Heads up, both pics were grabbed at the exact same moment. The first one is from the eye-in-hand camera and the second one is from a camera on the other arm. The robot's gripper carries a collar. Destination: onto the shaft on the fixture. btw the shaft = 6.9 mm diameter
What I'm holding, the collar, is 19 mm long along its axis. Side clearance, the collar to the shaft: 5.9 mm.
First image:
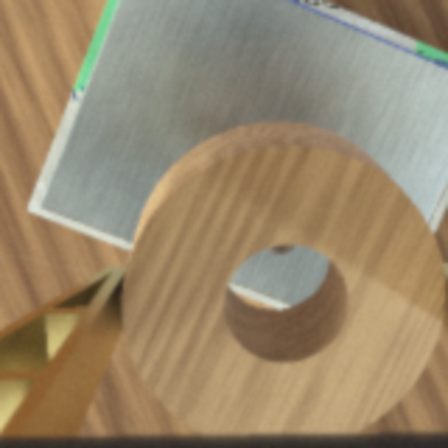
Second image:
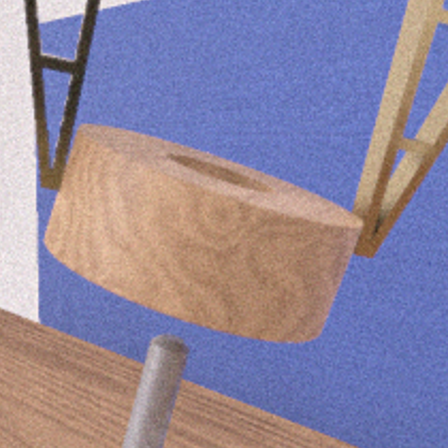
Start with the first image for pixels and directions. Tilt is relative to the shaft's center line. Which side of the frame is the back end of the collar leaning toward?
Right

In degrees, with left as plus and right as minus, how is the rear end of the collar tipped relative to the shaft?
-4°

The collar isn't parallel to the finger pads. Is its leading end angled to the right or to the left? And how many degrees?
Left, 5 deg
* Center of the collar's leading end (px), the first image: (275,258)
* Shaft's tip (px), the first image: (279,240)
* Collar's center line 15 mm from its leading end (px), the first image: (284,293)
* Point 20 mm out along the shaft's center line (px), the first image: (282,279)
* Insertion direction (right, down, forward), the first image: [-0.03, -0.18, 0.98]
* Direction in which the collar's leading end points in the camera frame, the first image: [-0.09, -0.19, 0.98]
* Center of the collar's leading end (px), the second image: (182,282)
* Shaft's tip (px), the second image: (172,337)
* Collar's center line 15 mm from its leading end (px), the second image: (212,197)
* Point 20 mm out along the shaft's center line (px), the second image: (203,224)
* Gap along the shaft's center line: 10 mm
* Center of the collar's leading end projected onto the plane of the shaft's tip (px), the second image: (167,336)
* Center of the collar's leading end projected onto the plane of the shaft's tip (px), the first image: (274,240)
